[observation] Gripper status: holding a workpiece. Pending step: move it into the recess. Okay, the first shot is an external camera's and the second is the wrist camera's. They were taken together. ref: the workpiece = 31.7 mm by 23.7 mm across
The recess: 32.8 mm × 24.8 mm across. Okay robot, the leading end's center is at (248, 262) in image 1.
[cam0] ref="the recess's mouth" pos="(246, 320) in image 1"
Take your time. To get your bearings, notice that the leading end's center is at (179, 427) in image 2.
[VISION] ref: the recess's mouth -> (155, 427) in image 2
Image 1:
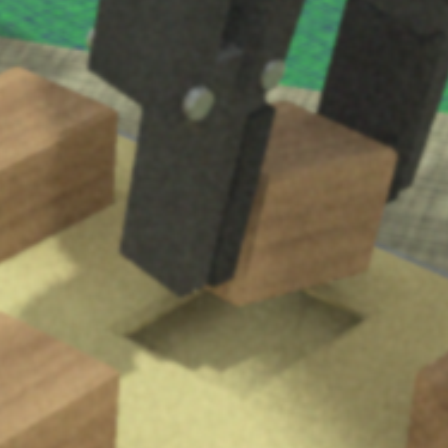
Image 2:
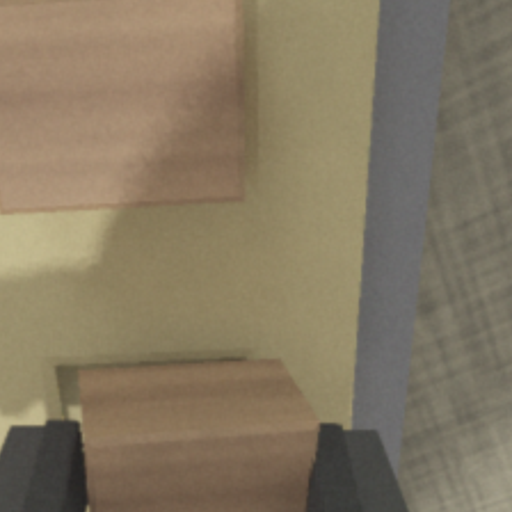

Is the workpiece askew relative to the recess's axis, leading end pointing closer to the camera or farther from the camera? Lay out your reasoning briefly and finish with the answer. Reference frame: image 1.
Leading end at (248, 262)
20 mm back along its center line: (275, 147)
If it were straight, that would be at (258, 152)
The difference has a component of 8.3 px farther from the camera
At about 2.98 px/mm, that's 8.3 / 2.98 = 2.8 mm
Its rear end leans asin(2.8 / 20) = 8° that way, so its leading end points closer to the camera
Answer: Closer

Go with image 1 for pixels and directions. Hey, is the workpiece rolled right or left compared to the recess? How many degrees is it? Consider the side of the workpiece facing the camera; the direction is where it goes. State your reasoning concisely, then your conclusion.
Across its leading end, its midline runs from (199, 236) to (300, 289)
Matched to the recess, that would run from (196, 237) to (303, 288)
So it's rolled about 4° left
Answer: Left, 4°

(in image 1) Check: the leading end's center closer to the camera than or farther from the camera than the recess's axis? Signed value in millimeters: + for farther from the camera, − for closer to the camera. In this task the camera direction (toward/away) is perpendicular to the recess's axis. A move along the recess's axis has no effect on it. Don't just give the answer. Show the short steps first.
Image 1: leading end at (248, 262), recess at (246, 320)
Image 2: leading end at (179, 427), recess at (155, 427)
Let g be the gap along the axis, d the offset away from image 1's camera, and s the offset to the right in image 1
s ≈ -0.4 mm
In image 1 it looks 9.3 mm out along the axis: 0.85 g + 0.52 d = 9.3
In image 2 it looks -0.6 mm out along the axis: 0.5 g - 0.63 d + 0.6 s = -0.6
Solving: g = 7.1 mm, d = 6.2 mm
Answer: +6.2

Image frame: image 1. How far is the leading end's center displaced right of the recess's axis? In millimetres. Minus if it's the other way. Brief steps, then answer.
Leading end at (248, 262), recess at (246, 320)
Gap along the axis ≈ 7.1 mm
Pushed straight in, it lands at (245, 300)
Its miss has a component of 2.6 px left
Scale that way ≈ 6.26 px/mm
Offset = 2.6 / 6.26 = 0.4 mm
Answer: -0.4

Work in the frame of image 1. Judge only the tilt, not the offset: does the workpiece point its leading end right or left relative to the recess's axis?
Left

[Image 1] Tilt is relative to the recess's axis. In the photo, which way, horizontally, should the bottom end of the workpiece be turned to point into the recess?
Right
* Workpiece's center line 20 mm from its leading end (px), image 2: (201, 497)
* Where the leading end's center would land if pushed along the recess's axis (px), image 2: (181, 406)
